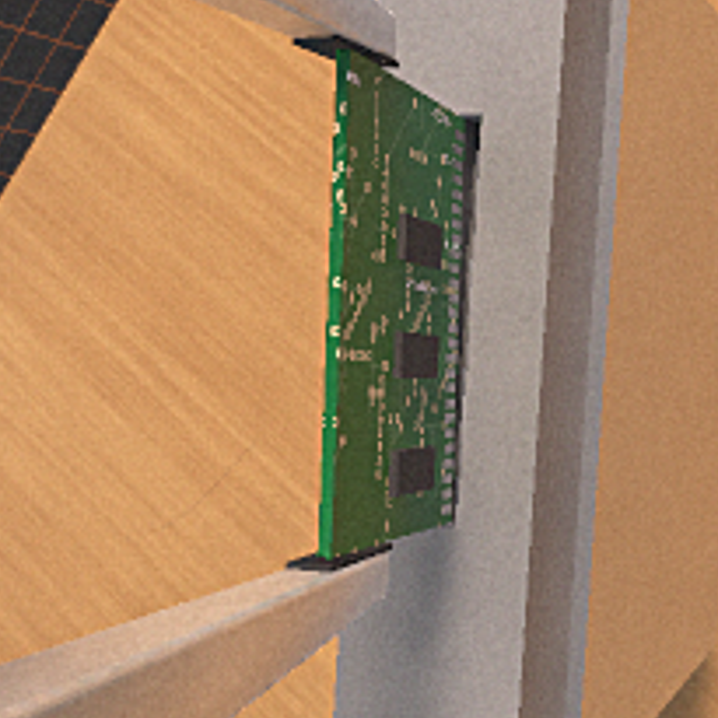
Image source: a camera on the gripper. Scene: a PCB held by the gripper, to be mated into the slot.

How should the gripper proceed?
Swing the PCB's rear end 3° down in the image and 3° away from the camera, pivoting on its leading end. Turn it 3° clockwise, as seen from its rear end. Then slide it straight in.

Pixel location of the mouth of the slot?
(456, 320)

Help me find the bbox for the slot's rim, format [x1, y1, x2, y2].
[434, 117, 479, 524]

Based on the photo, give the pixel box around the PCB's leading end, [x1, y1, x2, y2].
[440, 124, 464, 516]

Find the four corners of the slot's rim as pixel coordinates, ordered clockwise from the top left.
(460, 117), (479, 117), (453, 524), (434, 521)

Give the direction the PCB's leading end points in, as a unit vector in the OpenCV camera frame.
[0.30, 0.06, 0.95]

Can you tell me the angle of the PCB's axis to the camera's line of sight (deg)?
20

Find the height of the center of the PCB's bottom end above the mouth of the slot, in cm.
0.26

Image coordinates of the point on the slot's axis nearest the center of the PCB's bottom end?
(449, 320)

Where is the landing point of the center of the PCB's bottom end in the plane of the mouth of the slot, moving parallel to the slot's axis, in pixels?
(460, 319)

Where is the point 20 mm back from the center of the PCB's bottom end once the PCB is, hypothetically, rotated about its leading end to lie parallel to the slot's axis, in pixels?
(388, 318)

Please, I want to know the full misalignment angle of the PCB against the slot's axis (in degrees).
4
